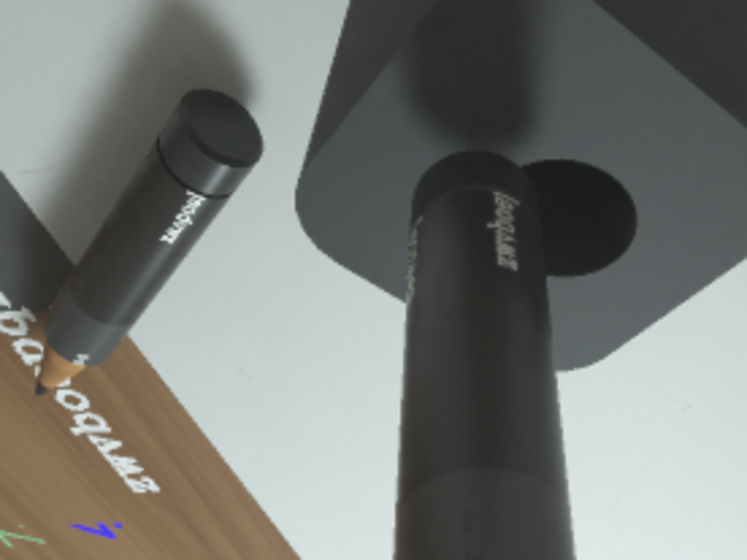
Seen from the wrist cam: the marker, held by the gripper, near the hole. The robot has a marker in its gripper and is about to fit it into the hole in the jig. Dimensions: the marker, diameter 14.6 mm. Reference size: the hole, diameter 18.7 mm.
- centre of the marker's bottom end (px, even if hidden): [475, 206]
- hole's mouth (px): [560, 221]
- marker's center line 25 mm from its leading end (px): [478, 334]
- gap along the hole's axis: 5.1 mm
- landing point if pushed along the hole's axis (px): [480, 175]
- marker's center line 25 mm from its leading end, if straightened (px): [447, 374]

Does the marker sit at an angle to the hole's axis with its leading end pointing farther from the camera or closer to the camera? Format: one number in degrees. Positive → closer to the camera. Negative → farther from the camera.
-13

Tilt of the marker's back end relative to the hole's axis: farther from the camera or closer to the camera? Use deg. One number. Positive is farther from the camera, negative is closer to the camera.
-13

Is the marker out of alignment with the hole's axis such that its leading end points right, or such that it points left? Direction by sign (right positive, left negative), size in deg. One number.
-6

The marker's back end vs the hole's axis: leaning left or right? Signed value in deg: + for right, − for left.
6

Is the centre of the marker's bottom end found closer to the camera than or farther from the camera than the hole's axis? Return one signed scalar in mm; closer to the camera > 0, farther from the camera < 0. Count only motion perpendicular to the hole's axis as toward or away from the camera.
5.3

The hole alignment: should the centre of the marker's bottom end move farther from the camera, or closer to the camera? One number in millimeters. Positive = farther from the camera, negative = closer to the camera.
5.3
